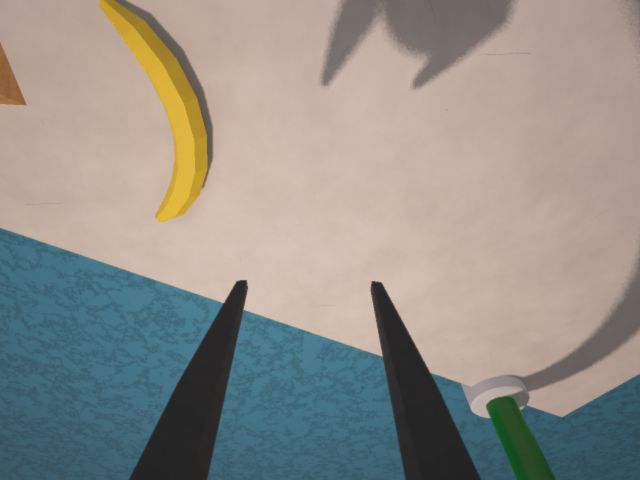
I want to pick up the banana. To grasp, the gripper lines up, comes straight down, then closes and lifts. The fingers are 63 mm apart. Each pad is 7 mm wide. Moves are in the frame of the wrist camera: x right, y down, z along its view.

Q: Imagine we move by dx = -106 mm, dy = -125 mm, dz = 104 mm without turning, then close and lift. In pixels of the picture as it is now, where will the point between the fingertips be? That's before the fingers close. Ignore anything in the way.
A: (185, 116)

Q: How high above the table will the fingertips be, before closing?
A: 9 mm

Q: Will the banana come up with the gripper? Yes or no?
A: Yes
